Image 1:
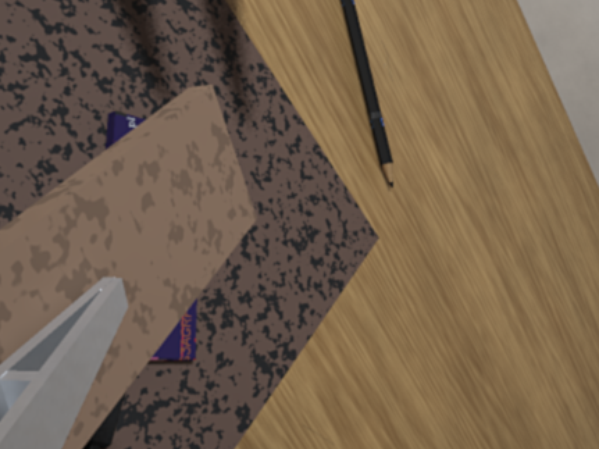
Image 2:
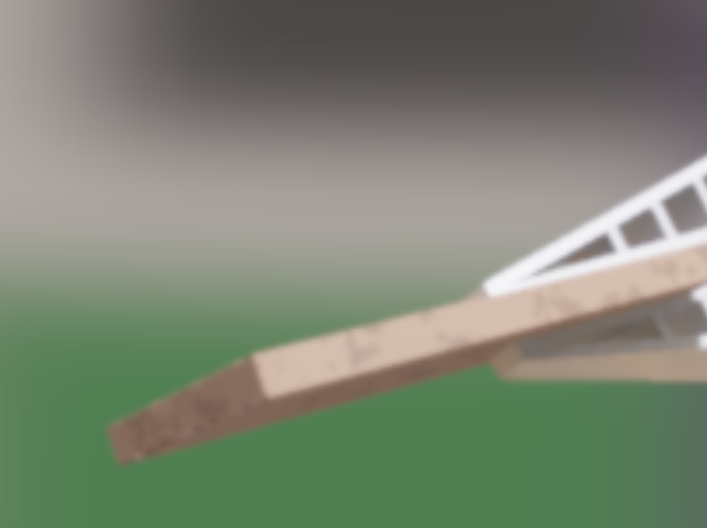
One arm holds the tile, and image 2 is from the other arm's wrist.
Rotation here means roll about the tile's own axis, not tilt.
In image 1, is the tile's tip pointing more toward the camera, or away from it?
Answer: Away
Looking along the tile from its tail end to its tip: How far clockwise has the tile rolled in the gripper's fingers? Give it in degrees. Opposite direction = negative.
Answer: -9.5
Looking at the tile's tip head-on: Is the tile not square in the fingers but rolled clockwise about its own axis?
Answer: Yes
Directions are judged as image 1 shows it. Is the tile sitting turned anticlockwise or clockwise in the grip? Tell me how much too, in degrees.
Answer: Anticlockwise, 9.5°
